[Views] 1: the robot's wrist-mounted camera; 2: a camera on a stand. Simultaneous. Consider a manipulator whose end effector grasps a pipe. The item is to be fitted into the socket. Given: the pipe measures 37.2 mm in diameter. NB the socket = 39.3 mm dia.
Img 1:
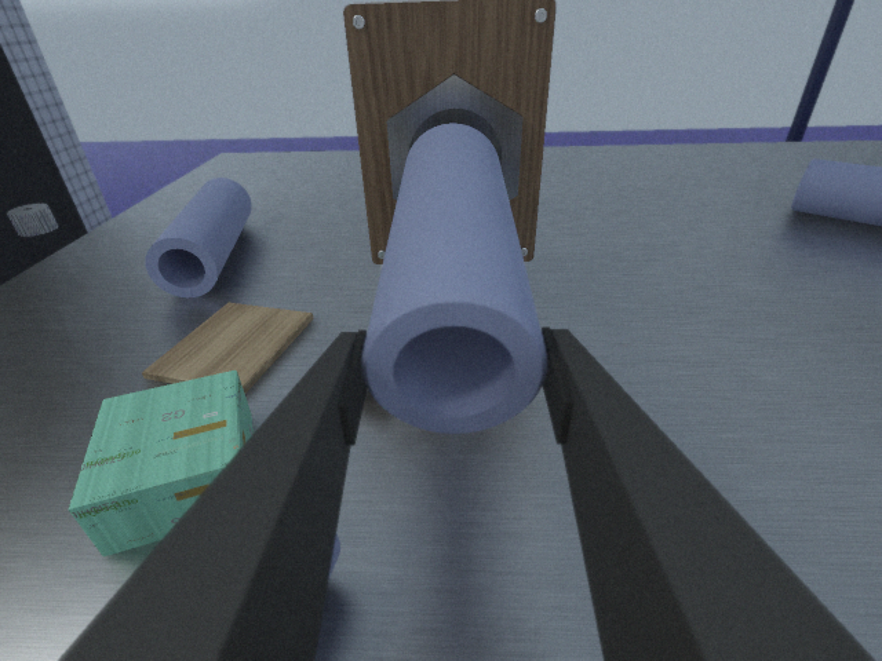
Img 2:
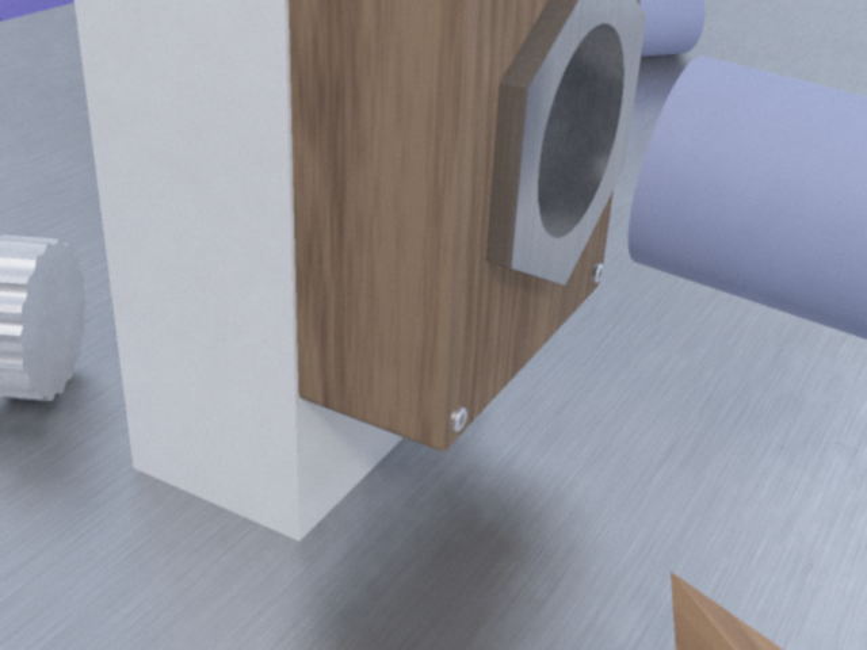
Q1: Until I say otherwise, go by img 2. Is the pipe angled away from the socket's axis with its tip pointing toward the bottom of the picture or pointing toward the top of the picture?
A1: Up

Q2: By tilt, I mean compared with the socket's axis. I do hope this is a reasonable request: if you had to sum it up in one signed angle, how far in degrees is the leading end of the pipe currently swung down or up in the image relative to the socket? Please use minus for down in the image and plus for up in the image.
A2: +3.2°

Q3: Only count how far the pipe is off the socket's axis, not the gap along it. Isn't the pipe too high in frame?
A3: No

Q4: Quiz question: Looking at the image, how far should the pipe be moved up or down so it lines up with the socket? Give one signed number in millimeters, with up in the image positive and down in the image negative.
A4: +1.4 mm
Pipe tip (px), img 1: (452, 173)
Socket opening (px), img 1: (454, 159)
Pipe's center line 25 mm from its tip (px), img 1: (452, 198)
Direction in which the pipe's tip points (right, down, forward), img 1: [0.02, -0.62, 0.79]
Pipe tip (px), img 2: (670, 161)
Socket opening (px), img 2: (583, 133)
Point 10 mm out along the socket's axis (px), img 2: (635, 145)
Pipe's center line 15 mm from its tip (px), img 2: (754, 186)
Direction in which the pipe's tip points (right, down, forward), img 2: [-0.87, -0.33, 0.37]
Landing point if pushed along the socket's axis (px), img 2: (580, 140)
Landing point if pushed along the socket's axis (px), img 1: (452, 162)
